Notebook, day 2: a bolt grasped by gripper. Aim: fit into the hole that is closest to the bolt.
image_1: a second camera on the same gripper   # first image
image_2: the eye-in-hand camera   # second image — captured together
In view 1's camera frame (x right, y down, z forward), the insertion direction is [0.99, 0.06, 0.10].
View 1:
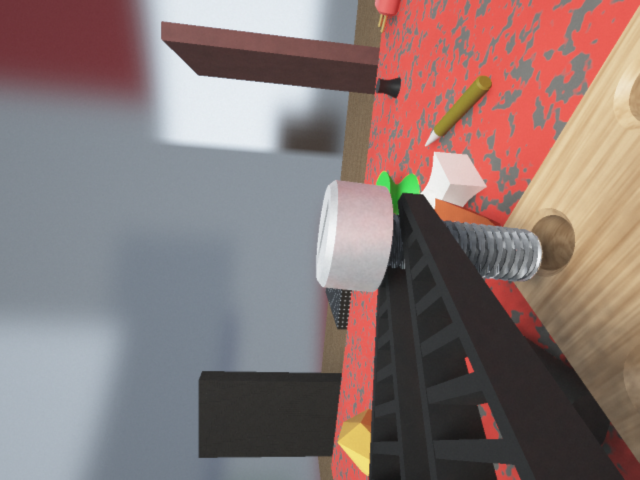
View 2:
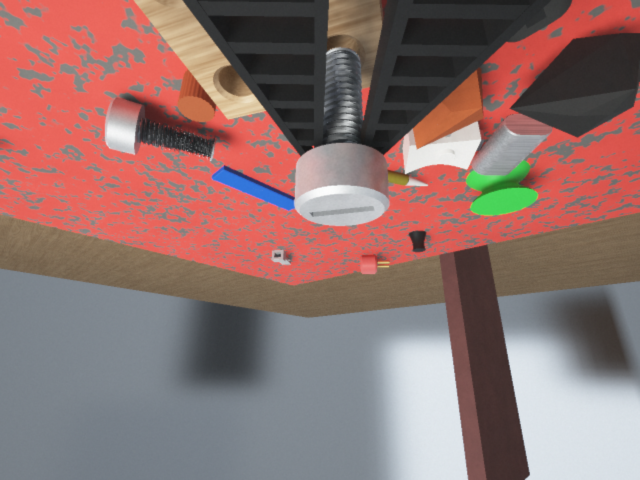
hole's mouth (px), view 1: (543, 242)
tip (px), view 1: (523, 255)
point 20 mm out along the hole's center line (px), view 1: (483, 238)
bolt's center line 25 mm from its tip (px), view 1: (442, 246)
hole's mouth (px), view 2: (338, 58)
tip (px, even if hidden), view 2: (340, 63)
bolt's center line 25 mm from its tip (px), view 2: (340, 119)
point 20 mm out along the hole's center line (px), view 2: (339, 97)
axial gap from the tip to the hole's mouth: 8.9 mm
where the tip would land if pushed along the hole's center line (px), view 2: (339, 46)
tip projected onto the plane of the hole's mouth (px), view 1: (550, 257)

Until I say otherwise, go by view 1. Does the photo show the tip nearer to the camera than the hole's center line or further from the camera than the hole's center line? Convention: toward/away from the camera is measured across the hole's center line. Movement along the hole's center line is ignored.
nearer

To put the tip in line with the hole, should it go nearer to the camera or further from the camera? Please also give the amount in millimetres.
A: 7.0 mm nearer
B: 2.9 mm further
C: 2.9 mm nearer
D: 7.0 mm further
B

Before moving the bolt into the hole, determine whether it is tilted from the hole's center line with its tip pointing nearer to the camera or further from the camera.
nearer

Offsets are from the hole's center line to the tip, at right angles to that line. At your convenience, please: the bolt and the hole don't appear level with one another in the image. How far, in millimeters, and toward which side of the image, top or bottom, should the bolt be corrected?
Toward the top, 4.5 mm

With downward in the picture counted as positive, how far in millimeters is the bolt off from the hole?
+4.5 mm

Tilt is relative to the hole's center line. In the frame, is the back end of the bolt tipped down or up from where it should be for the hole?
up

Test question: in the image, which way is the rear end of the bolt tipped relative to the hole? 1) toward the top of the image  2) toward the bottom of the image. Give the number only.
1
